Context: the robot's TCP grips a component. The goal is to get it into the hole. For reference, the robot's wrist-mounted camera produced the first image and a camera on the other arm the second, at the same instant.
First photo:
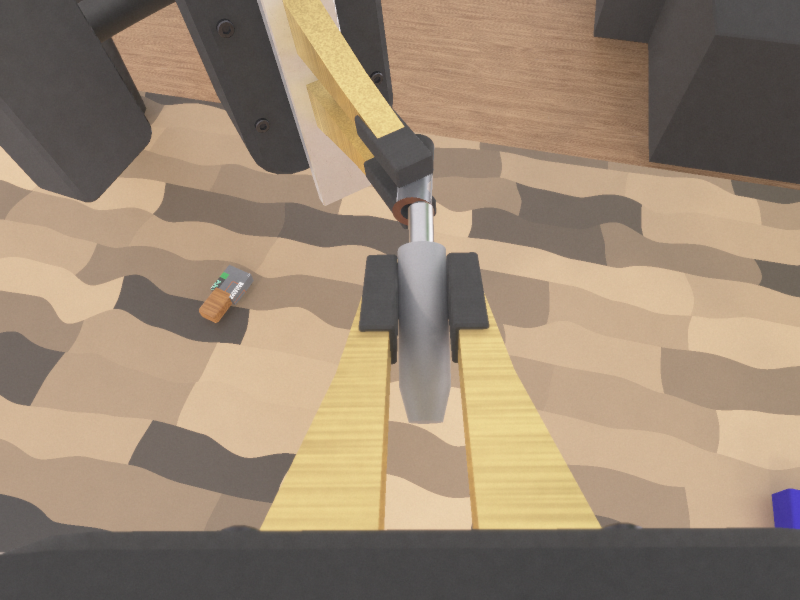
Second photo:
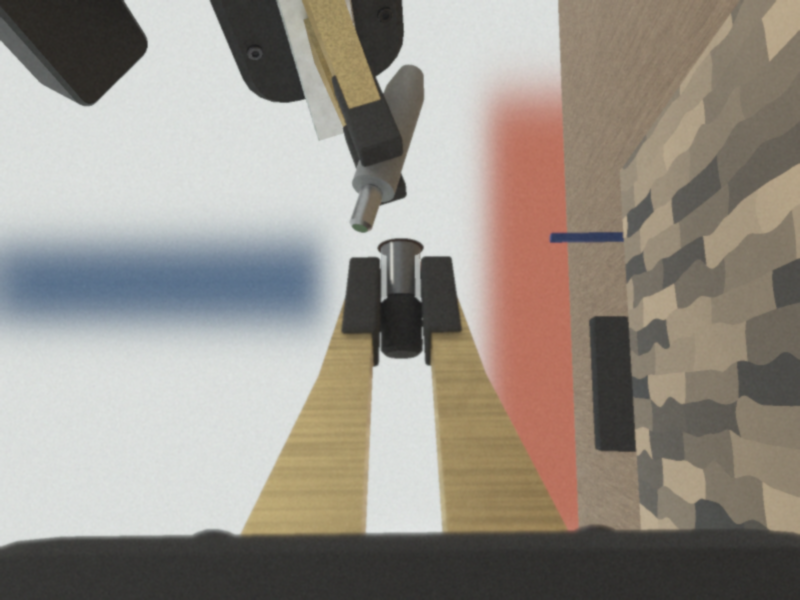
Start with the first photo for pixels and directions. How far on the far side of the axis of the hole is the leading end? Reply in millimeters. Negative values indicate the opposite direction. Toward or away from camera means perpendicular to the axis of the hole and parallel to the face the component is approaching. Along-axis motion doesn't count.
-9.5

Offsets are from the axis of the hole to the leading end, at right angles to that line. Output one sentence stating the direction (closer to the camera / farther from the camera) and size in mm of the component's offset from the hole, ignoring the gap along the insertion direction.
The component is 9.5 mm closer to the camera.

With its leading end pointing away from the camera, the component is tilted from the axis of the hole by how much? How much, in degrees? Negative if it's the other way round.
-15

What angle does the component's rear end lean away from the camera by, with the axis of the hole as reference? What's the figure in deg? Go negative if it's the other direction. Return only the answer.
15

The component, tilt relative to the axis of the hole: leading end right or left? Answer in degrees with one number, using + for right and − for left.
-5

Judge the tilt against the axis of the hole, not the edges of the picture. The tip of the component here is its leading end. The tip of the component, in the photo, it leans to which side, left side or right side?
left

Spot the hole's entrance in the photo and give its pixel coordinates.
[413, 212]

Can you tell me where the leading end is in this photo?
[420, 205]

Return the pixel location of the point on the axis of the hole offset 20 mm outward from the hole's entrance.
[408, 279]

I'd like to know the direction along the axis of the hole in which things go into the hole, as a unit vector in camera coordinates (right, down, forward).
[0.07, -0.84, 0.54]

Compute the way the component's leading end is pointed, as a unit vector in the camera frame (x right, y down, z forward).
[-0.01, -0.95, 0.31]

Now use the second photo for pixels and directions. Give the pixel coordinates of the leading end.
[359, 228]

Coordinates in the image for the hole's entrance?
[400, 248]

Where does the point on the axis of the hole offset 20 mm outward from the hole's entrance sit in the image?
[399, 169]

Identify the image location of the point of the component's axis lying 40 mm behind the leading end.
[404, 95]

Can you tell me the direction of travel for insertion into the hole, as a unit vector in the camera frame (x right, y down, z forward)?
[0.01, 0.94, -0.34]

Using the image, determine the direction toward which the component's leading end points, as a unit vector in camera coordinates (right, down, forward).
[-0.26, 0.89, -0.37]

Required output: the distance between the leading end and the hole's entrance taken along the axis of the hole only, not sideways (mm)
6.4 mm

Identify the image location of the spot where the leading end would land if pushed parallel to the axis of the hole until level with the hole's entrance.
[359, 254]

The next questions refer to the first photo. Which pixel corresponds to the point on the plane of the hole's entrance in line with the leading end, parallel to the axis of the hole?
[422, 184]

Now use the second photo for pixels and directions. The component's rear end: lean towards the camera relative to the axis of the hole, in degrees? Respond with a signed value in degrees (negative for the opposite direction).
-2

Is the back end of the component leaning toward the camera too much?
No

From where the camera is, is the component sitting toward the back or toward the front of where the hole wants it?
back

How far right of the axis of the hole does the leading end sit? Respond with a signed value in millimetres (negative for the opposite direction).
-9.1

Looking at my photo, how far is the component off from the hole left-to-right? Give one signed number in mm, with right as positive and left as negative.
-9.1 mm
